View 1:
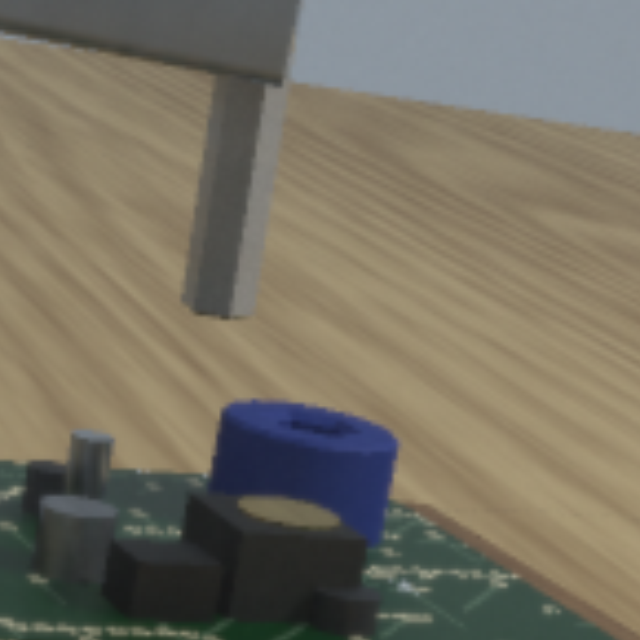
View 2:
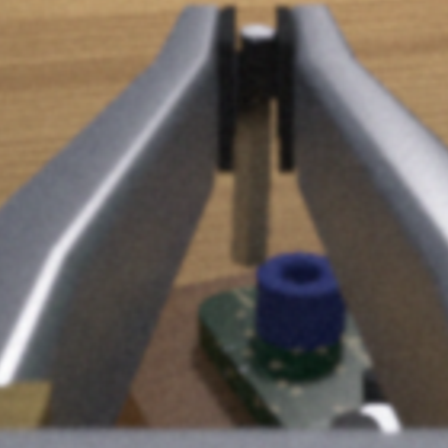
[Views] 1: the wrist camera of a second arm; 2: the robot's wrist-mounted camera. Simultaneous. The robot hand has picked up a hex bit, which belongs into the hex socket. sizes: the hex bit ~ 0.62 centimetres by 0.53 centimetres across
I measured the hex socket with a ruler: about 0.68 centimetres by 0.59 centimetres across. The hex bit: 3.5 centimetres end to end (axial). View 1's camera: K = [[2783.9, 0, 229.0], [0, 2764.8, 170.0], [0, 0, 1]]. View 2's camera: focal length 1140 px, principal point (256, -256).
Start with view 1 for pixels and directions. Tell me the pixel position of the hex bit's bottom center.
(216, 312)

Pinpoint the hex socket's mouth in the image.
(310, 422)

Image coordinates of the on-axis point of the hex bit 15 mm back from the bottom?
(243, 135)

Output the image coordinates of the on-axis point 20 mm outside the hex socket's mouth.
(356, 179)

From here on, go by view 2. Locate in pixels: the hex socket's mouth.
(301, 272)

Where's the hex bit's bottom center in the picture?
(249, 259)

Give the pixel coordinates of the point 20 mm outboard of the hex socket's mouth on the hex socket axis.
(302, 146)

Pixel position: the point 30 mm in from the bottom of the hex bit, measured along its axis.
(256, 62)

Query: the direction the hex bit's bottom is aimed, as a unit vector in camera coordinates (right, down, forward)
[-0.03, 1.00, 0.05]

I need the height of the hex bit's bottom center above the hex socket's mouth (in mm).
6 mm

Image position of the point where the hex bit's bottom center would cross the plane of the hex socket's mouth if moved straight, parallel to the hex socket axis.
(249, 300)

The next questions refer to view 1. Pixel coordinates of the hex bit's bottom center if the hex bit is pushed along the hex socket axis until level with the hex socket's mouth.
(203, 383)

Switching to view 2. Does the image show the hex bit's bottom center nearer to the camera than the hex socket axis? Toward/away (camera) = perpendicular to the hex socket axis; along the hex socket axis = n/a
yes

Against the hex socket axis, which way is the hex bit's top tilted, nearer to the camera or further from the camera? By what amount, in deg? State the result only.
nearer, 1°

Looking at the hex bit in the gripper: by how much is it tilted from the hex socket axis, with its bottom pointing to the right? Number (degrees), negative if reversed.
-1

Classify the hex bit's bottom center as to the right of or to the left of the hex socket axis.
left

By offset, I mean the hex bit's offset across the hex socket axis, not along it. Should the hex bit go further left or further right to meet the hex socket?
right

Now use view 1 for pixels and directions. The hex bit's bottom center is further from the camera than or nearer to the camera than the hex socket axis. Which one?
further

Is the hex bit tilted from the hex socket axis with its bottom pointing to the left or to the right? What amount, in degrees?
right, 1°

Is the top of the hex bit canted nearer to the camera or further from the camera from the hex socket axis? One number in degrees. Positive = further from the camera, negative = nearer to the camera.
-1
